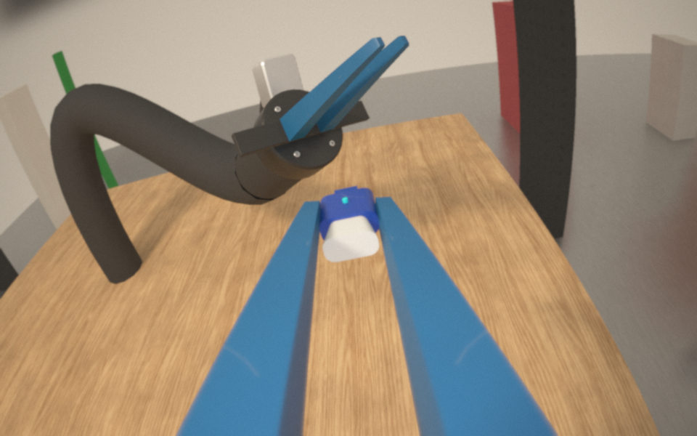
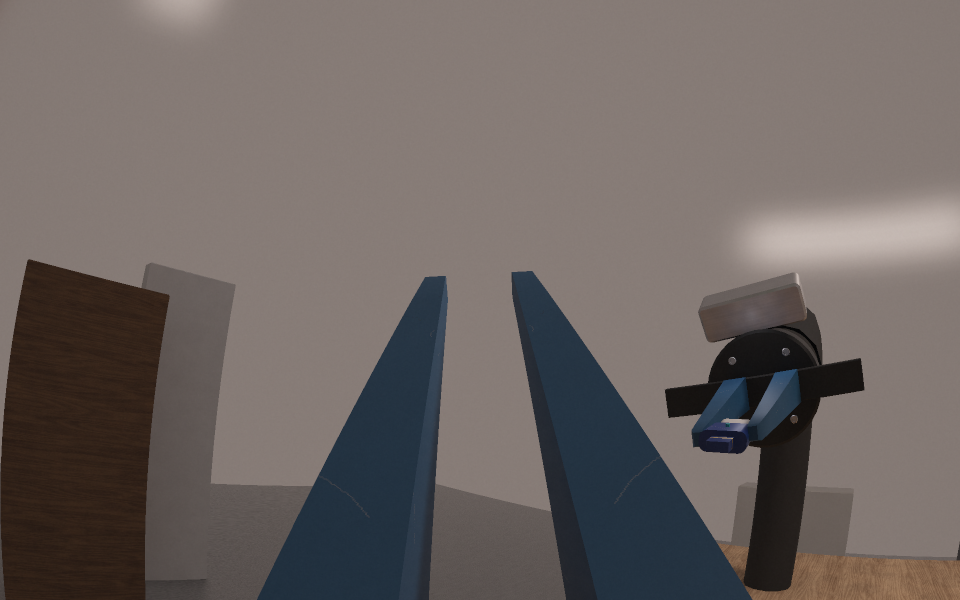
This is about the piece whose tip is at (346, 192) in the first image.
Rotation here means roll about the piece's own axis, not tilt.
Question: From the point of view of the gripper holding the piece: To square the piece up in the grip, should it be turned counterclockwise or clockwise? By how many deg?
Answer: 9° clockwise
